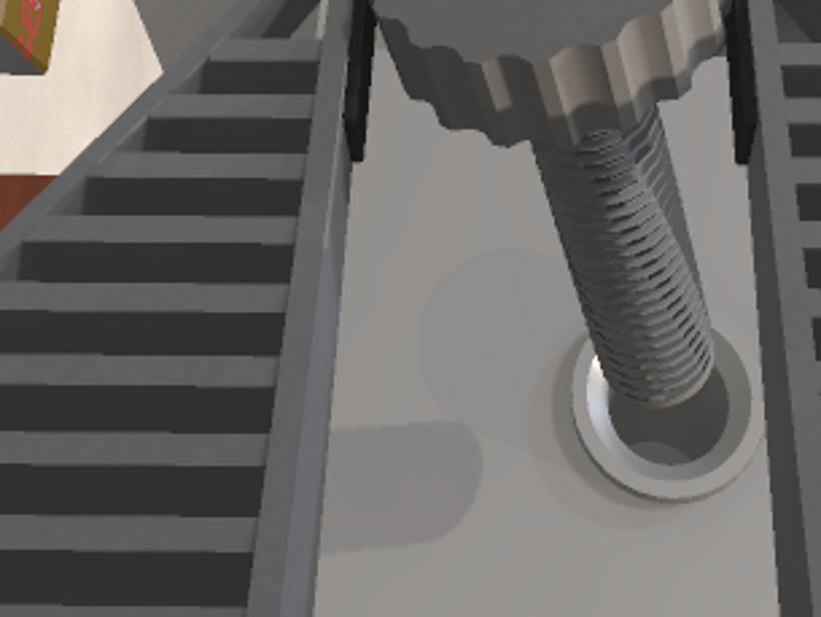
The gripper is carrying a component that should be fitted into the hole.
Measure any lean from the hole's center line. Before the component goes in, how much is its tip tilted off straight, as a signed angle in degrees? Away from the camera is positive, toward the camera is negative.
-8°
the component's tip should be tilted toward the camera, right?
no
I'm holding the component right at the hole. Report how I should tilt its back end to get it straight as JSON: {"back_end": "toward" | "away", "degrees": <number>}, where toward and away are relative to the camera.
{"back_end": "toward", "degrees": 8}
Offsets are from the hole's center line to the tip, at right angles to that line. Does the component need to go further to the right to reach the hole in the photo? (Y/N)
Y
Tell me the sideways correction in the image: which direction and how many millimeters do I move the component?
Right, 1.5 mm
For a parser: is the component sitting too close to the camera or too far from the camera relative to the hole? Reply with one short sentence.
It is too close to the camera.
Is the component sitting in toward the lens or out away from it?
in
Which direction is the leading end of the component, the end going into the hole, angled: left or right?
right
